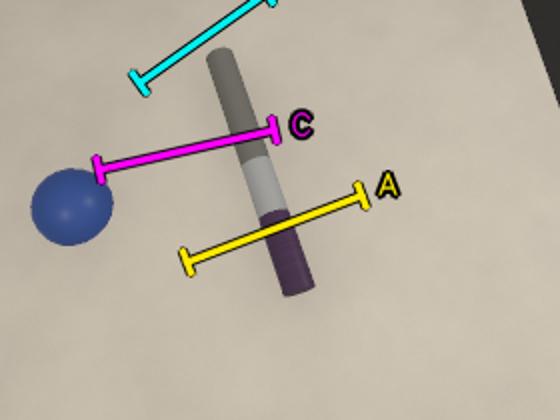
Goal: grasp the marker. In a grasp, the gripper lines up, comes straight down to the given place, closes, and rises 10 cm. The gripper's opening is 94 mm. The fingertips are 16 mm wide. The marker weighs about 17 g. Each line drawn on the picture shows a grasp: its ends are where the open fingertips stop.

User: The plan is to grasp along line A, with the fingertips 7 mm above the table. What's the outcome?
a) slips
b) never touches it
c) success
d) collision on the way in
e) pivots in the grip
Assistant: c
